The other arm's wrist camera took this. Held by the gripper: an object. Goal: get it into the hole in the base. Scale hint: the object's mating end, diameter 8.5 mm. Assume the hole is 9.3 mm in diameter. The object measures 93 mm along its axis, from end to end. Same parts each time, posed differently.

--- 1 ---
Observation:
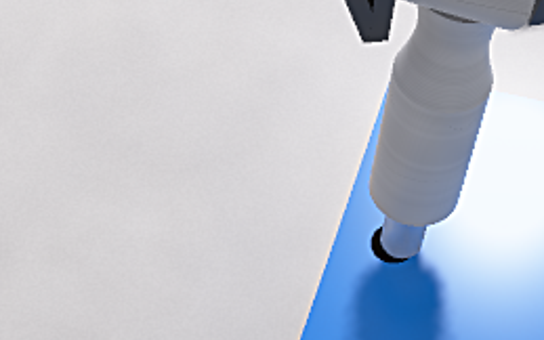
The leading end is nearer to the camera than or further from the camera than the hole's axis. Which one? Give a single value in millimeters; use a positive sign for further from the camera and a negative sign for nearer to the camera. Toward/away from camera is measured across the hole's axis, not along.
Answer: -0.3
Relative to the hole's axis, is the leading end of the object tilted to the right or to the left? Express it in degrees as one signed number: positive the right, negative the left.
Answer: -7

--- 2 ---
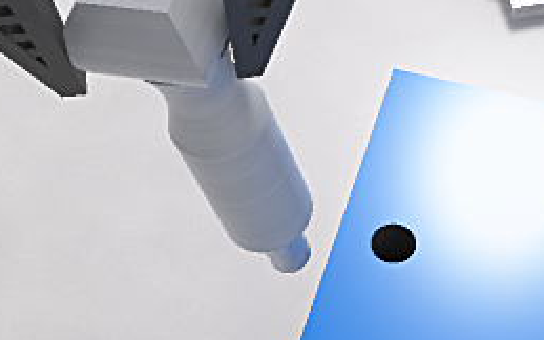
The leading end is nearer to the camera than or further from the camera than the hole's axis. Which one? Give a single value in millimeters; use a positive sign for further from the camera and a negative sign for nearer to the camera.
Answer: -2.7
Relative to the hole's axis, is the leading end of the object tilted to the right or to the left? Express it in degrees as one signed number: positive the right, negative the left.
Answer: 11

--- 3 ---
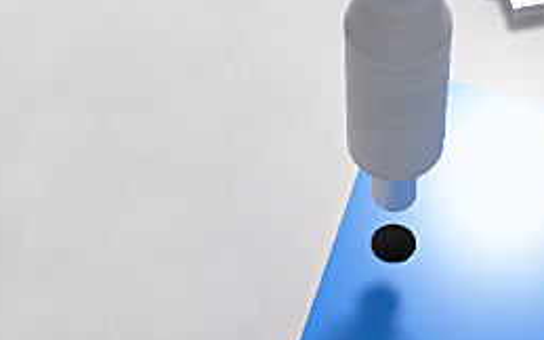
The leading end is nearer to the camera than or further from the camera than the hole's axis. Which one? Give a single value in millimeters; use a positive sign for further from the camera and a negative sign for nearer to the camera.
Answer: 0.0
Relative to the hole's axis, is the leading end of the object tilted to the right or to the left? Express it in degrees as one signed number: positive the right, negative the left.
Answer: 0

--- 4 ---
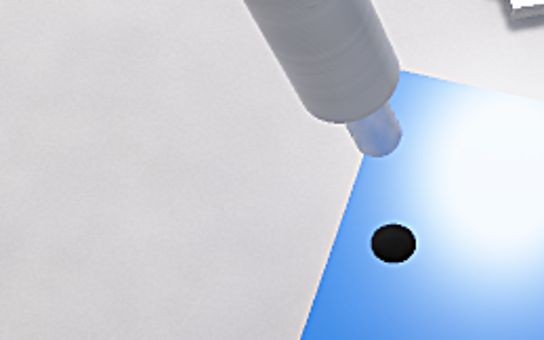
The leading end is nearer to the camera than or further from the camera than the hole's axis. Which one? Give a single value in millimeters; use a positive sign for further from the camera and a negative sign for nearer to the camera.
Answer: -2.7
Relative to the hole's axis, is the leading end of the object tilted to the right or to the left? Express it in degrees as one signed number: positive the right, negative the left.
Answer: 16

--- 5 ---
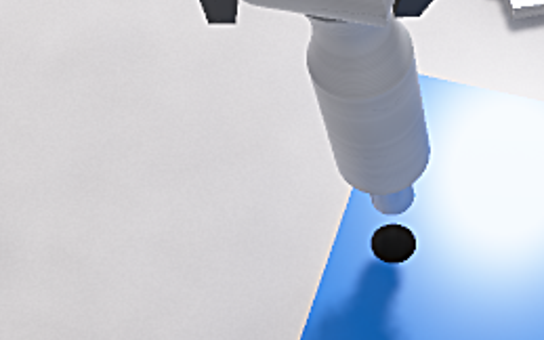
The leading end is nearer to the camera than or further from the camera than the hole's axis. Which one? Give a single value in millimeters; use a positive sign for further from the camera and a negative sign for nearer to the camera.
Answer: 2.5
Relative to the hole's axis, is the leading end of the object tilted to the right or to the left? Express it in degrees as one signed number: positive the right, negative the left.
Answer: 6

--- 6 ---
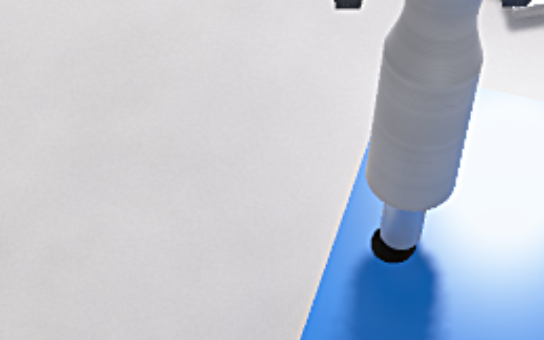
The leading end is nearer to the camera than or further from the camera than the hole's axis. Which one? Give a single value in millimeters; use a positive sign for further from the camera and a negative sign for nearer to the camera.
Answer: 1.6
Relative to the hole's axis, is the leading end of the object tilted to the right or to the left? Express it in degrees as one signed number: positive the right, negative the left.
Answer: -5

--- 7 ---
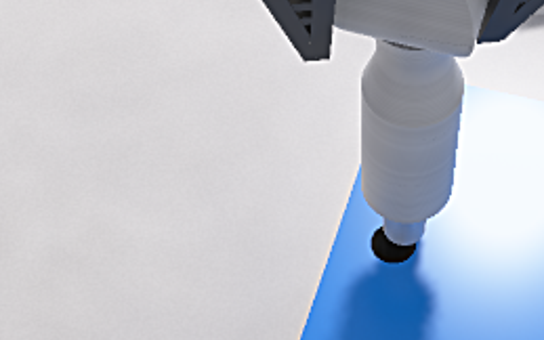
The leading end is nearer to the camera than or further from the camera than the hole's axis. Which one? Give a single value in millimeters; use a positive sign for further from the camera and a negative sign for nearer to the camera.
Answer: 2.2
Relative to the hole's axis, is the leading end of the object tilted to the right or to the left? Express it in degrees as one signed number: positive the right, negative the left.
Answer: -1

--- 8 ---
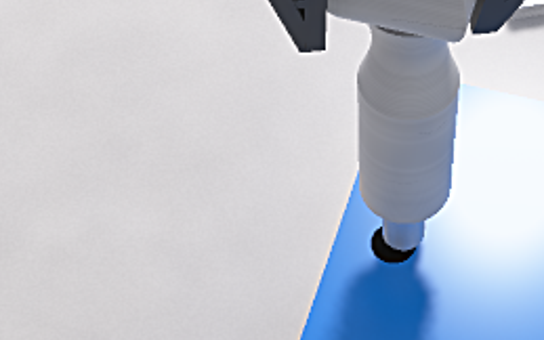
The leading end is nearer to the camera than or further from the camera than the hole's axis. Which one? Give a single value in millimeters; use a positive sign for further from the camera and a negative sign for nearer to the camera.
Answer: 1.2
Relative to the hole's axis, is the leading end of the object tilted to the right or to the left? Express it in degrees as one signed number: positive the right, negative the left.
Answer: 0
